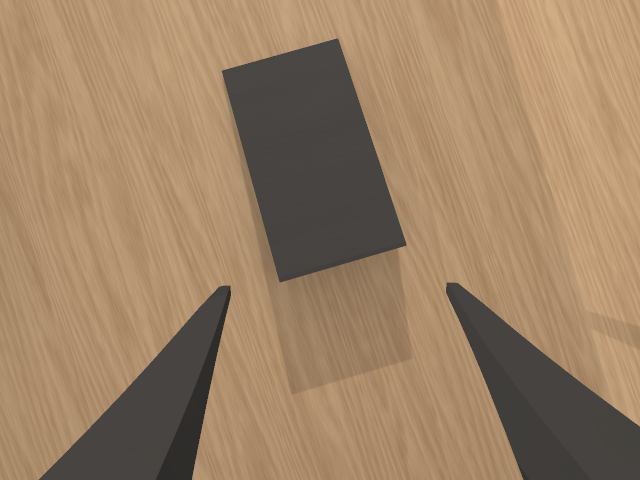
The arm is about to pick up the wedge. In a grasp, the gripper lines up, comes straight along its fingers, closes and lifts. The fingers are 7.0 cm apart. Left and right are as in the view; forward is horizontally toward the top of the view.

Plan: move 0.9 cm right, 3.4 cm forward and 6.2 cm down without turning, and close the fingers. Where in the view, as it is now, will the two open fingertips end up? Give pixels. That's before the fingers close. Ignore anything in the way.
[273, 202] and [428, 201]

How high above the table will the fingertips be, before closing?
1.1 cm

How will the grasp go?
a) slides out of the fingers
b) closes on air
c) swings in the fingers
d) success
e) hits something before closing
e
